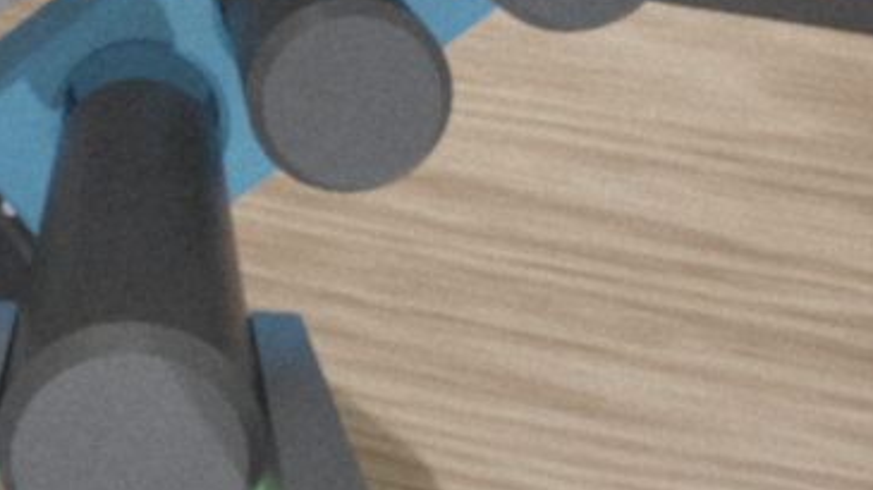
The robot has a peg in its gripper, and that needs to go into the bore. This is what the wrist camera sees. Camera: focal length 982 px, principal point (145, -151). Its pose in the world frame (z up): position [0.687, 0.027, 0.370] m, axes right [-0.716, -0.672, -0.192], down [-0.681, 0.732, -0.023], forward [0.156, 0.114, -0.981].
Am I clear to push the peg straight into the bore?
Yes. It's lined up and straight, so push it straight in.

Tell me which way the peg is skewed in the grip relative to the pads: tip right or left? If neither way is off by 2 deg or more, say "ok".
ok

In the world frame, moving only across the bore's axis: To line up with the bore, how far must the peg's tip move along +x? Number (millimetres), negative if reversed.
0.0

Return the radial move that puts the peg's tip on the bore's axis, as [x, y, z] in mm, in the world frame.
[0.0, 0.0, 0.0]

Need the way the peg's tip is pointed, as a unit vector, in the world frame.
[0.25, 0.00, -0.97]

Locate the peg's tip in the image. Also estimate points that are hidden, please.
(139, 151)

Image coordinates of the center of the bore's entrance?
(140, 124)

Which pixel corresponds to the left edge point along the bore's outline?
(59, 122)

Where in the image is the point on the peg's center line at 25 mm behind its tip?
(136, 232)

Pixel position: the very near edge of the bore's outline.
(142, 47)

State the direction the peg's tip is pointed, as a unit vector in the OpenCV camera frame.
[0.01, -0.15, 0.99]

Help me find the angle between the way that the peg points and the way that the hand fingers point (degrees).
0.0

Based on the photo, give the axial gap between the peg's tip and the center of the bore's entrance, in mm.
10.4

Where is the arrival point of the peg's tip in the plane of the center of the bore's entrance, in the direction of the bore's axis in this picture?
(140, 124)

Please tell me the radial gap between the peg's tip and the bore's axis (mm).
0.0
